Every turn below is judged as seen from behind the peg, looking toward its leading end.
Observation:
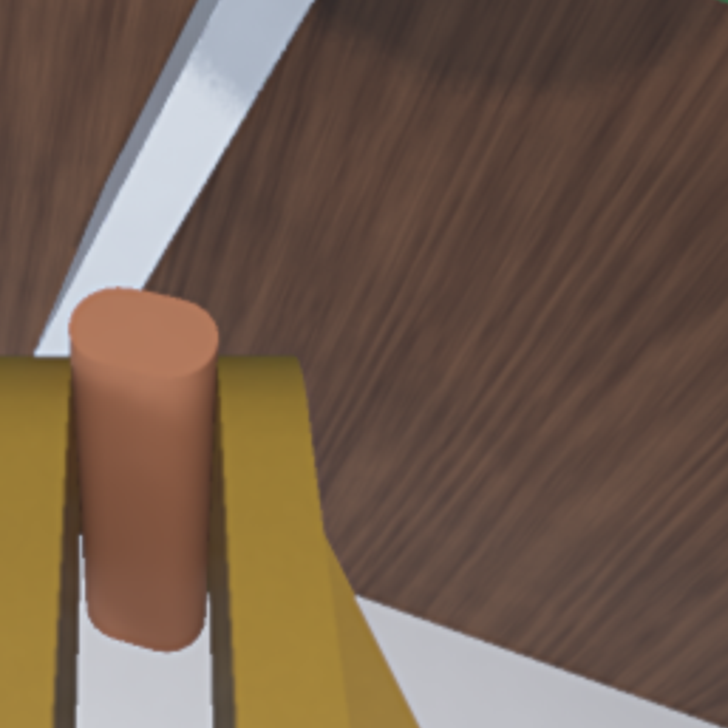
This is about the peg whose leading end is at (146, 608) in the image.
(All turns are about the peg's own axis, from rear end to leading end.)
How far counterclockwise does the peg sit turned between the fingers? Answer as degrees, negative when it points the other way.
-17
